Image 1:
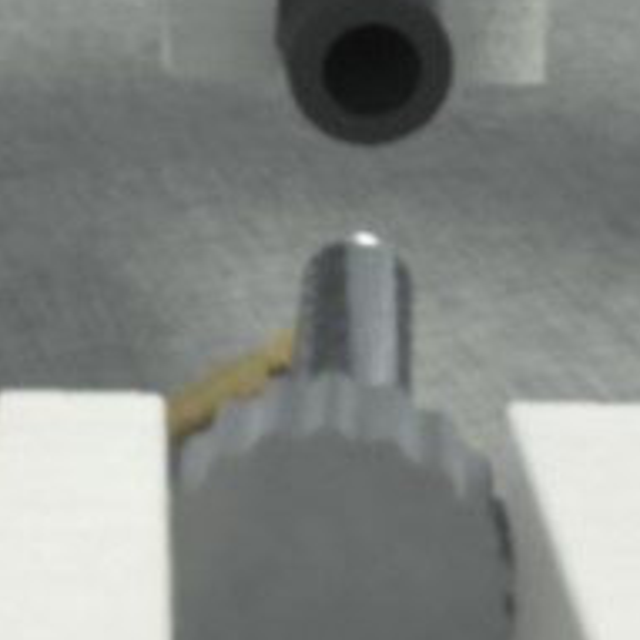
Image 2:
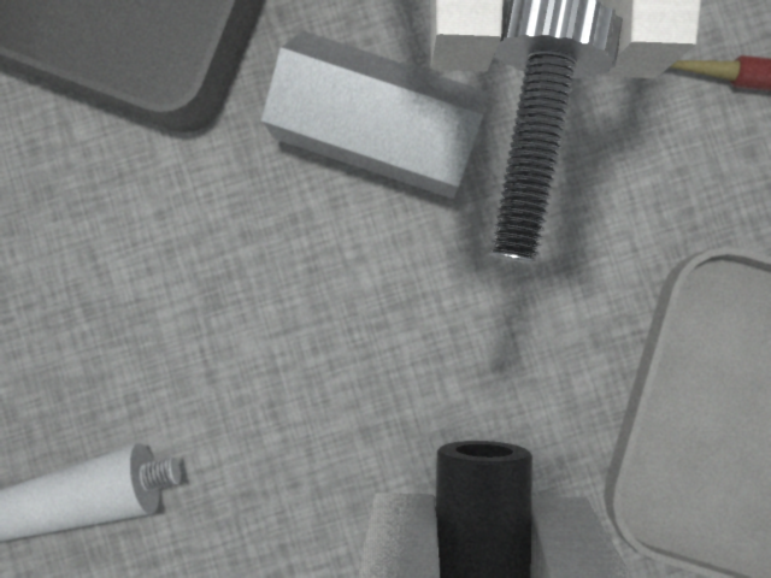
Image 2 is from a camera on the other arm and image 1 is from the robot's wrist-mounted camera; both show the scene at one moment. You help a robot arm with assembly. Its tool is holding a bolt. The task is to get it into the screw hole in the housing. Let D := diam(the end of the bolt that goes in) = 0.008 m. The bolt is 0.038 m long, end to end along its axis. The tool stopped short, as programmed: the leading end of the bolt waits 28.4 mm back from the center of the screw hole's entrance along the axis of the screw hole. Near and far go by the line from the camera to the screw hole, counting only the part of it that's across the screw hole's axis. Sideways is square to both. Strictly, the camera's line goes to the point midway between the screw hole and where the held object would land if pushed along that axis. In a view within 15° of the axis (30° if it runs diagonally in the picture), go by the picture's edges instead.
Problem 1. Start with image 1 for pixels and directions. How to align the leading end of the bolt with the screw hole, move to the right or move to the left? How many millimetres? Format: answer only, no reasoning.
6.6 mm right

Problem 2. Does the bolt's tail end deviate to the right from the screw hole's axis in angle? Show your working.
Tip at (357, 283)
30 mm back along its center line: (338, 511)
If it were straight, that would be at (430, 516)
The difference has a component of 84.8 px to the left
At about 17.63 px/mm, that's 84.8 / 17.63 = 4.8 mm
Its tail end leans asin(4.8 / 30) = 9° that way, so its tip points to the right
Final answer: No

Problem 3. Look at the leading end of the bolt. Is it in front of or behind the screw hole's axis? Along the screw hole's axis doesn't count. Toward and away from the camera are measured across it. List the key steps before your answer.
Image 1: tip at (357, 283), screw hole at (371, 70)
Image 2: tip at (513, 259), screw hole at (484, 450)
Let g be the gap along the axis, d the offset away from image 1's camera, and s the offset to the right in image 1
s ≈ -6.6 mm
In image 1 it looks 13.5 mm out along the axis: 0.36 g + 0.93 d + 0.05 s = 13.5
In image 2 it looks 29.1 mm out along the axis: 0.97 g + 0.2 d - 0.1 s = 29.1
Solving: g = 28.5 mm, d = 3.8 mm
Final answer: Behind

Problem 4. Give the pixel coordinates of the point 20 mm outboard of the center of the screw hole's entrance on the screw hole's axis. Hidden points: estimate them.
(410, 161)

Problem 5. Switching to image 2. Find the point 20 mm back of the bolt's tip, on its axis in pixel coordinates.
(537, 133)

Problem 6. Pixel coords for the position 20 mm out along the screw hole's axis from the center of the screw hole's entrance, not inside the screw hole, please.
(486, 315)

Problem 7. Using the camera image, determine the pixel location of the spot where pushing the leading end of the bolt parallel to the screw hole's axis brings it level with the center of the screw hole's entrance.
(510, 442)

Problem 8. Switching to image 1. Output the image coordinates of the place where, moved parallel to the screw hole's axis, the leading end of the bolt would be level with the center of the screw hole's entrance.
(312, 136)
